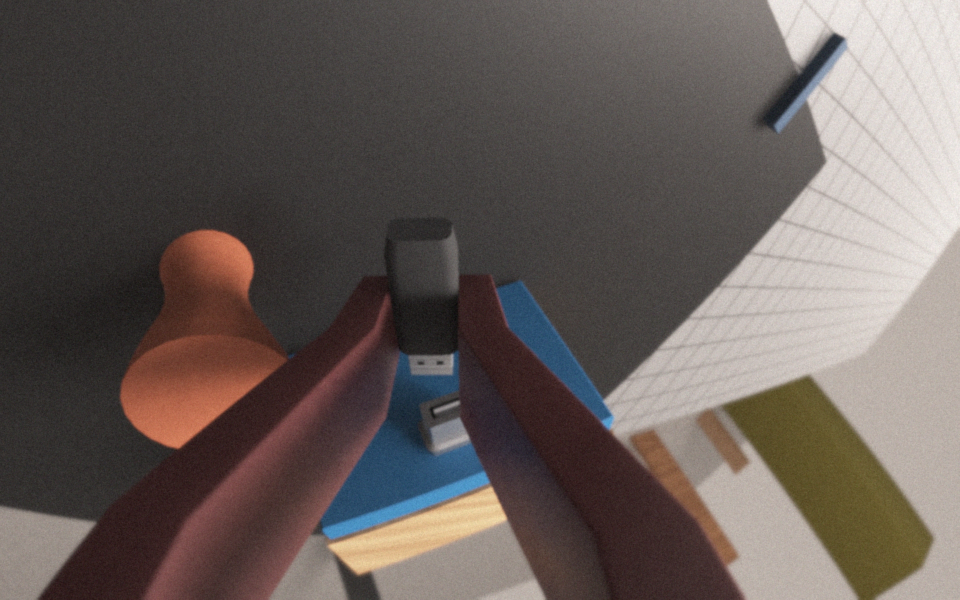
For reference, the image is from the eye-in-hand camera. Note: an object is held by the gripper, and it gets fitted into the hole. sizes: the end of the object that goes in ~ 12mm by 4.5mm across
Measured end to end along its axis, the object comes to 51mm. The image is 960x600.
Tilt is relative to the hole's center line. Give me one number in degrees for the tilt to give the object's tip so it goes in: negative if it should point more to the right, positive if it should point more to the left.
-2°
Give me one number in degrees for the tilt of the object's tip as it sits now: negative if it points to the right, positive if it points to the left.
+2°
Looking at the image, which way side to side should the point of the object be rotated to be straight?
Right
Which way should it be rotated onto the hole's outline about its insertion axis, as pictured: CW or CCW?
CCW
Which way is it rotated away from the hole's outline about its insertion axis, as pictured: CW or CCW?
CW
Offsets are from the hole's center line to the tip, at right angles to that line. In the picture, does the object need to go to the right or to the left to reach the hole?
It needs to go to the right.
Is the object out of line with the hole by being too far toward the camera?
No
